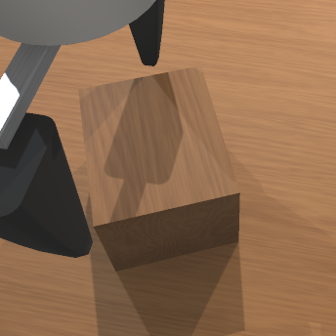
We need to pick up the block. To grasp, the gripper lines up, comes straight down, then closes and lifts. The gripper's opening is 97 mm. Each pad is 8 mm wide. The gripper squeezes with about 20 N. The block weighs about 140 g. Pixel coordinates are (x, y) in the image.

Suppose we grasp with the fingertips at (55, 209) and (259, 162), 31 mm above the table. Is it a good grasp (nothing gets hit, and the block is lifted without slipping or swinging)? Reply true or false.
true
